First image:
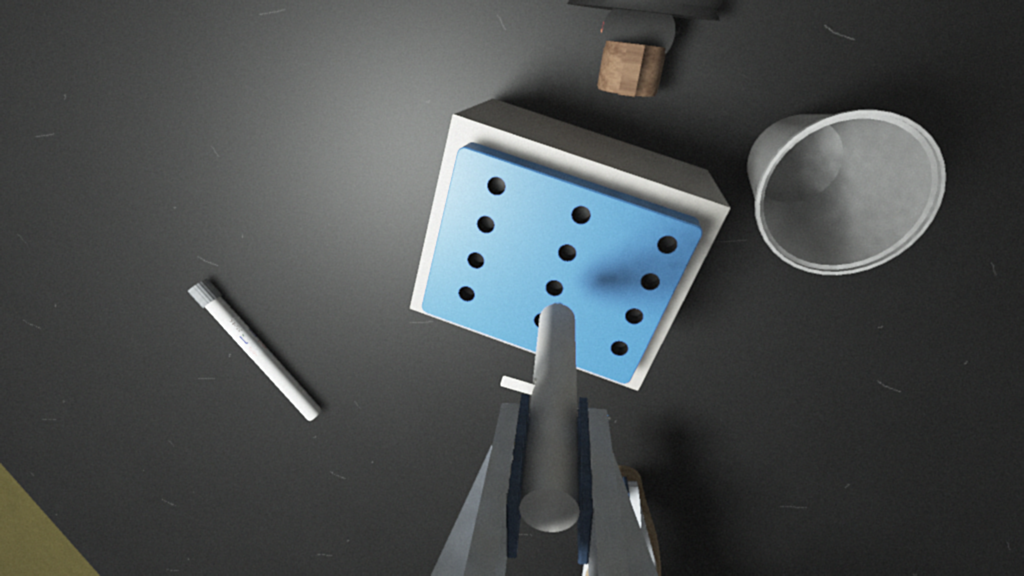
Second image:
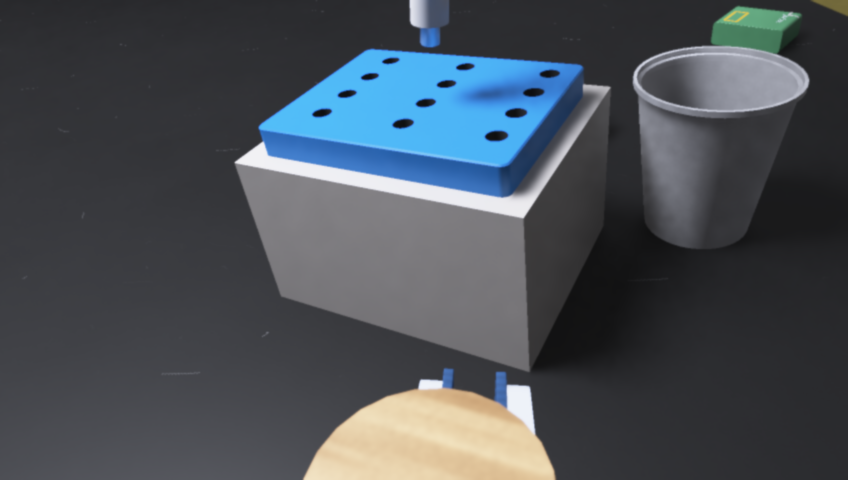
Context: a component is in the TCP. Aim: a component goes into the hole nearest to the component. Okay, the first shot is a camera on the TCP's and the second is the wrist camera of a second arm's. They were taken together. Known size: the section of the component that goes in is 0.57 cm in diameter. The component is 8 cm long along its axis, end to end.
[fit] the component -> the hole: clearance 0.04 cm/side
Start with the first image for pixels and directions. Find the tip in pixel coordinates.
(557, 309)

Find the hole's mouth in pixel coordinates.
(554, 288)

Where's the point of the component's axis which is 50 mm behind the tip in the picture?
(553, 407)

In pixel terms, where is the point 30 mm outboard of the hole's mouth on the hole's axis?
(541, 329)

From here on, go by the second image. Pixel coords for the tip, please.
(430, 43)

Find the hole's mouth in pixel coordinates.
(425, 102)

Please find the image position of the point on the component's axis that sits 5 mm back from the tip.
(430, 26)

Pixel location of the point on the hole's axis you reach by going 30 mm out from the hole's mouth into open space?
(412, 3)

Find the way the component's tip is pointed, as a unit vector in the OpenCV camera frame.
[0.02, 0.79, 0.61]

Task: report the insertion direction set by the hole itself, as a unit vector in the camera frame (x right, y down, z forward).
[0.13, 0.80, 0.59]

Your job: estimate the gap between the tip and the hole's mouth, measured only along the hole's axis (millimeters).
18.1 mm

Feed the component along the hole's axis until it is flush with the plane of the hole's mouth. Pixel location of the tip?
(437, 101)

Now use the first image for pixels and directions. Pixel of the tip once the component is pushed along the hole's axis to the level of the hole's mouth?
(564, 286)

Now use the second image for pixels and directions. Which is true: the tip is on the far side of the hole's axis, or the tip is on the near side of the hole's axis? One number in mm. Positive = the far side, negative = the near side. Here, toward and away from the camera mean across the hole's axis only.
0.1

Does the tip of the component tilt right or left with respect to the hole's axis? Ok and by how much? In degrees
left, 6°

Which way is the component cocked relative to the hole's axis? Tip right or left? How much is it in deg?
left, 6°

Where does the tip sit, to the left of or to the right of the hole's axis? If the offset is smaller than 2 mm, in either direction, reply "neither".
right

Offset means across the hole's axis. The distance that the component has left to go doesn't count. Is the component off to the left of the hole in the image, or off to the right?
It's off to the right.

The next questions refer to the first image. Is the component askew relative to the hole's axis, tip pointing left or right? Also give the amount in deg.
left, 6°

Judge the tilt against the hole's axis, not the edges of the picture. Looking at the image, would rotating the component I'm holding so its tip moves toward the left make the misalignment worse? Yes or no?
Yes
